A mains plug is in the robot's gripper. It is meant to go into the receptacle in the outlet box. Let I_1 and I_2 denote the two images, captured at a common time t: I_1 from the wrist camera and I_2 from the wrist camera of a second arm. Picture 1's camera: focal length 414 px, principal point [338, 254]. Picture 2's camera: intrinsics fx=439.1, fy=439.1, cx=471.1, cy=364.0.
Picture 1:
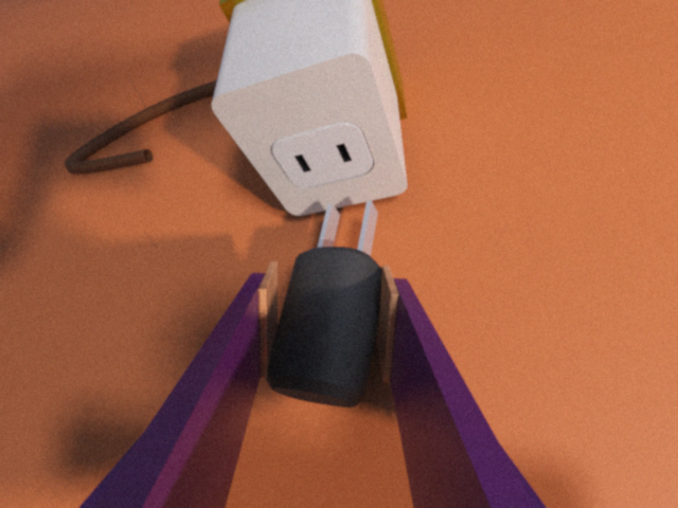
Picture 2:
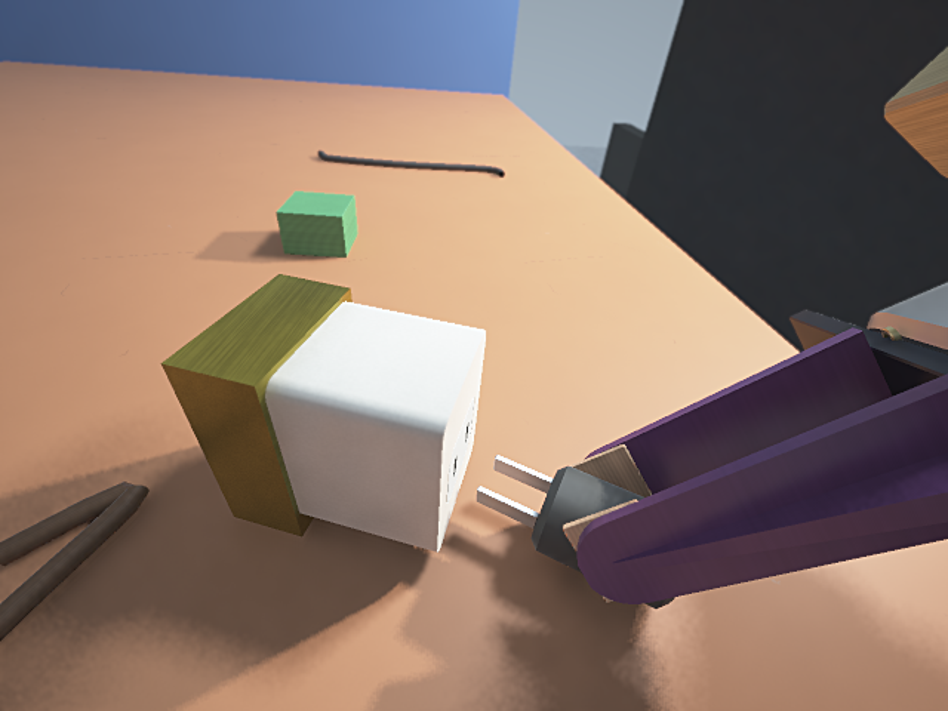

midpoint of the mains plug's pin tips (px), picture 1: [353, 207]
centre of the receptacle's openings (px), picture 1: [323, 158]
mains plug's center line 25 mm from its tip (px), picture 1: [337, 281]
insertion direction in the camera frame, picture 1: [-0.01, -0.86, 0.52]
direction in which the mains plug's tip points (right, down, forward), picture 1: [0.19, -0.88, 0.44]
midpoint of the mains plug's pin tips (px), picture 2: [486, 477]
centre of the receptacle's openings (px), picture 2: [461, 448]
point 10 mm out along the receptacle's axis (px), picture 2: [496, 457]
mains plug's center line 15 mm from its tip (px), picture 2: [532, 498]
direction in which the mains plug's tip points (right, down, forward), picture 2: [-0.90, -0.33, 0.29]
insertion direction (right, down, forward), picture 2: [-0.97, -0.21, 0.14]
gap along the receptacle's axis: 7.7 mm
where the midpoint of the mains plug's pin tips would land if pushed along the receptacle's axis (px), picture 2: [461, 471]
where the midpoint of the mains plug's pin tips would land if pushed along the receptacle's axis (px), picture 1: [352, 187]
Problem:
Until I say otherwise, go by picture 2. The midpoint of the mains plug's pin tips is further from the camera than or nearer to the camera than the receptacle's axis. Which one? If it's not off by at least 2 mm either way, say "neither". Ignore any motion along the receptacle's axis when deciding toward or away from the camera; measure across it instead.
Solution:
further
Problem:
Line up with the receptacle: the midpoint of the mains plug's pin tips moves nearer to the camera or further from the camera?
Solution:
nearer
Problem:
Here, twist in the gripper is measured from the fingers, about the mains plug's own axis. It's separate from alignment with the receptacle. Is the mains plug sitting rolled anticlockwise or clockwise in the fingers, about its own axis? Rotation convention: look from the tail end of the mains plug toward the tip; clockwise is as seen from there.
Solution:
anticlockwise
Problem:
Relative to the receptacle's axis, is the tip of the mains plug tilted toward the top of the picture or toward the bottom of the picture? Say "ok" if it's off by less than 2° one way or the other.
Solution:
up
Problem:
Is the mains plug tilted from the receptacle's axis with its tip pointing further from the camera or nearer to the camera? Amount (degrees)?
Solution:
7° further
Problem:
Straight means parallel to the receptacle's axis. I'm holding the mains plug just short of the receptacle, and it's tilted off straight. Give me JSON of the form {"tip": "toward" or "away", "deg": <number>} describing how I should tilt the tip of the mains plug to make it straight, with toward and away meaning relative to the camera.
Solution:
{"tip": "toward", "deg": 7}
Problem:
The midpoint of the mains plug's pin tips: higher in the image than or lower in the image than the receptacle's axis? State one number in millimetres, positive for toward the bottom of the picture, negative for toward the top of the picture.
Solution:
6.2
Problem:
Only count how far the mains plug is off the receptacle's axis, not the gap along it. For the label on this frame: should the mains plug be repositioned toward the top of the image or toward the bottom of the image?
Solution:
Top
